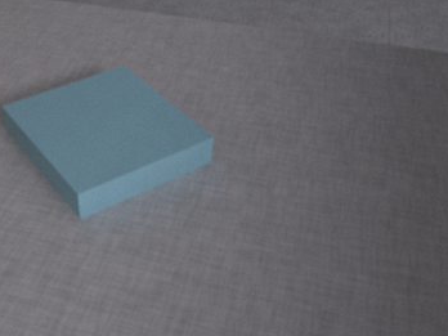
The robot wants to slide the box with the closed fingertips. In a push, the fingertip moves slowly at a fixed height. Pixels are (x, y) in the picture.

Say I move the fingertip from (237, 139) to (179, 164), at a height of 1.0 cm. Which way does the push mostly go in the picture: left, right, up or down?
left

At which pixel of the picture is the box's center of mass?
(104, 133)

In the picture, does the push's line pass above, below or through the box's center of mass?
Below it

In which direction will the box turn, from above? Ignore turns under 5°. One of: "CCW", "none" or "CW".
CW
